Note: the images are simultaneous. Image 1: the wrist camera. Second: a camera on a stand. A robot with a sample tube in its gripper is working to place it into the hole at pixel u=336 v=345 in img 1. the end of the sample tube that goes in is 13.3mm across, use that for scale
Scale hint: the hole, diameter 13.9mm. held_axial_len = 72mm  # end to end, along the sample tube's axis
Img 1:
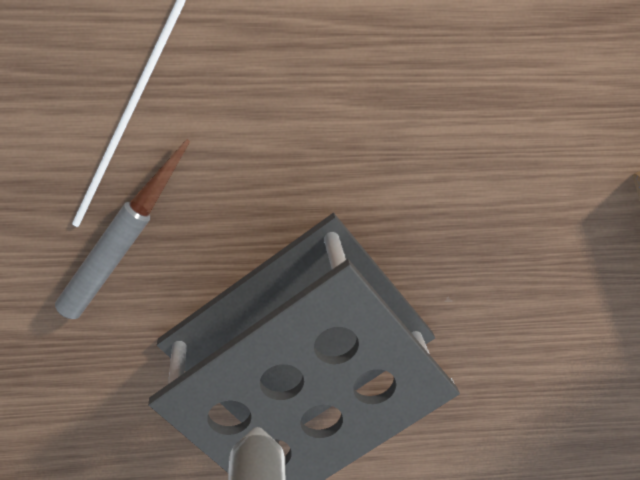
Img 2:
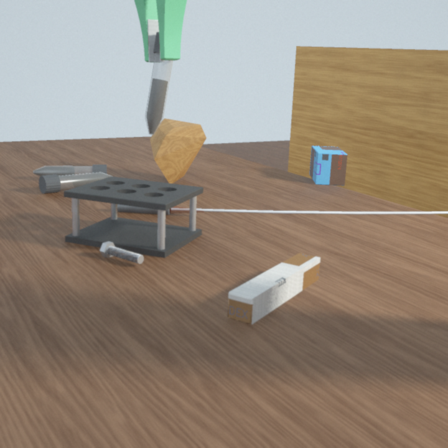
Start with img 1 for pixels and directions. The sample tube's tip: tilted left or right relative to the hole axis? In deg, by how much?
right, 1°
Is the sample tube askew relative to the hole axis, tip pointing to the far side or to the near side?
far side
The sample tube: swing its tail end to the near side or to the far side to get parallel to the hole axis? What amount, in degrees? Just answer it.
far side, 11°
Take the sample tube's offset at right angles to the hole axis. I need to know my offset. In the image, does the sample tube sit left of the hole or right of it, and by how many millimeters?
Left of it, 25.4 mm
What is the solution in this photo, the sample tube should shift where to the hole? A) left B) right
B
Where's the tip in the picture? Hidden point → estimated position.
[257, 432]
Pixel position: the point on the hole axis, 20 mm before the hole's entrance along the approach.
[346, 387]
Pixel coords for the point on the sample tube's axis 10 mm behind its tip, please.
[257, 454]
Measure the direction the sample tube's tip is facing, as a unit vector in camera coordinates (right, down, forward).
[-0.07, -0.28, 0.96]
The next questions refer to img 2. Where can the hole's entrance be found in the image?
[167, 189]
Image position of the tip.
[151, 135]
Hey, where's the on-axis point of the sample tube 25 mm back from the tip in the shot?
[156, 100]
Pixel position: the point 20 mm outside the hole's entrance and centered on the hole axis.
[167, 161]
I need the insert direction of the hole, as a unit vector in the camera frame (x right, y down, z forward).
[-0.04, 0.96, 0.27]
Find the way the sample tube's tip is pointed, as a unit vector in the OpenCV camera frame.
[-0.18, 0.98, 0.13]
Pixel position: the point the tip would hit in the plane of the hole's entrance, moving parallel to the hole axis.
[150, 182]
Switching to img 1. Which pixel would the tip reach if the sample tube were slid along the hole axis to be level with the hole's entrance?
[252, 352]
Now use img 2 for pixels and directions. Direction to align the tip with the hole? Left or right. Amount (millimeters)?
right, 12.0 mm
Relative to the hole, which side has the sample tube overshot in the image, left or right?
Left
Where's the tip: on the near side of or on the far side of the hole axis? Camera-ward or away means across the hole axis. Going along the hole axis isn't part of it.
far side
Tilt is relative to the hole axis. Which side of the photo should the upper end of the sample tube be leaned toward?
The left.
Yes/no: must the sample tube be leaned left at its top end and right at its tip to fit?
yes
